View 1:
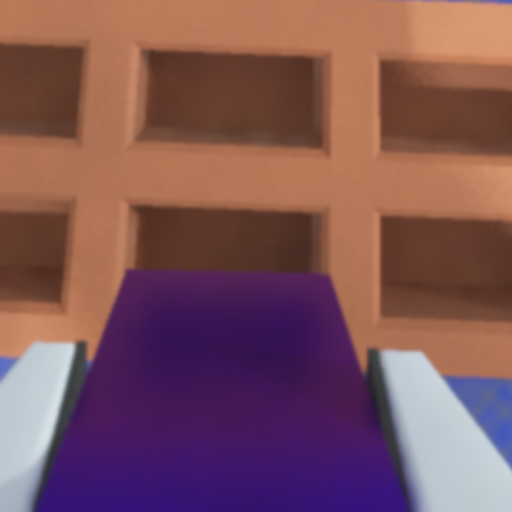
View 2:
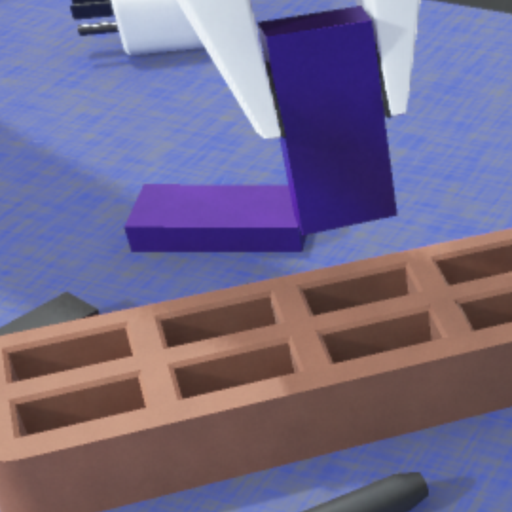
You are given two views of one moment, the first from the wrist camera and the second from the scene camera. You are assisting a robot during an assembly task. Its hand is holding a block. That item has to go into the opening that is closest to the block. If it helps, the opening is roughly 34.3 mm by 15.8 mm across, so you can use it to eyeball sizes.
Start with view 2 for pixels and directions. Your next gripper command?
It's lined up and straight, so push it straight in.
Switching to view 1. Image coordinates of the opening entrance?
(222,260)
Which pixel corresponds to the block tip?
(227,313)
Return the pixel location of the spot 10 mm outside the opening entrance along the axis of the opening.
(222,279)
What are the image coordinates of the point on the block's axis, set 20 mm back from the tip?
(225,378)
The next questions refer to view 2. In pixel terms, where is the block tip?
(346,217)
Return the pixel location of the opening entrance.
(360,288)
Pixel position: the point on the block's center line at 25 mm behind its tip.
(334,143)
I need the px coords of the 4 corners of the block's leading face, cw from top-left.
(294,218), (387,199), (397,215), (303,236)
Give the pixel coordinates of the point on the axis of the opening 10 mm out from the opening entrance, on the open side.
(356,262)
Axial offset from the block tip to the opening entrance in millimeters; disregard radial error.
27 mm
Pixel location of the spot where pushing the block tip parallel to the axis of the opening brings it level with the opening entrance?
(357,289)
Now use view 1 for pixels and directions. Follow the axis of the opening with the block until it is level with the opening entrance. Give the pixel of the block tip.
(228,257)
